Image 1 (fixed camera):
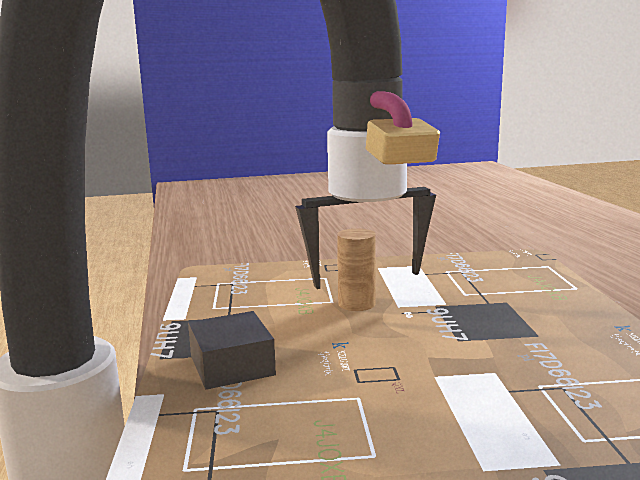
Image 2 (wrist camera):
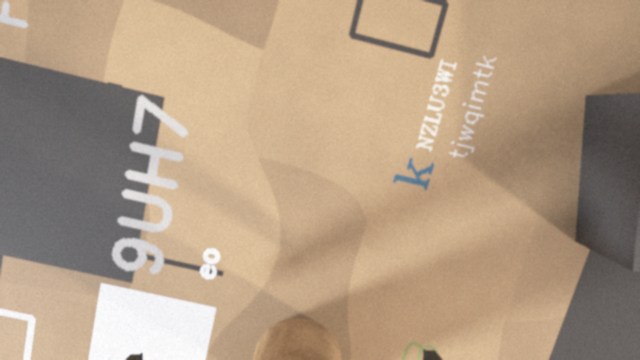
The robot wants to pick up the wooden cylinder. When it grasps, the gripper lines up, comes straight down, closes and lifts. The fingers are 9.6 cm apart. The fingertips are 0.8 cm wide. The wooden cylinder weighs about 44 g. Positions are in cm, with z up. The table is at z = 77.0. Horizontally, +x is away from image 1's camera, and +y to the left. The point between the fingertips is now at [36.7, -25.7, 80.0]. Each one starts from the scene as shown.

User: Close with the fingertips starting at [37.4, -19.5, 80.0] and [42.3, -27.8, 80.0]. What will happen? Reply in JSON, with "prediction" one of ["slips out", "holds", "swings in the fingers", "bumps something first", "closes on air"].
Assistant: {"prediction": "slips out"}

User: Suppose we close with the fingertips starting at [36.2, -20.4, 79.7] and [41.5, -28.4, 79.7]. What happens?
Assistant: It's held firmly, and lifts cleanly.

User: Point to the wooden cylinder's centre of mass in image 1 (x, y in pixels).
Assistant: [356, 269]

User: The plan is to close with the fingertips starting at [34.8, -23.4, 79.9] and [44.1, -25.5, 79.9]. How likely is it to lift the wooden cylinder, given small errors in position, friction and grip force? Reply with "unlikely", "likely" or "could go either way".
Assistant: likely

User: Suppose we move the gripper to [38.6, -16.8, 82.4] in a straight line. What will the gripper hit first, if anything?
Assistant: The wooden cylinder

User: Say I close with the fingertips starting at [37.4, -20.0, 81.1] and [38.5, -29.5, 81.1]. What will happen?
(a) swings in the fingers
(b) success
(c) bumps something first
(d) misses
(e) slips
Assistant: b
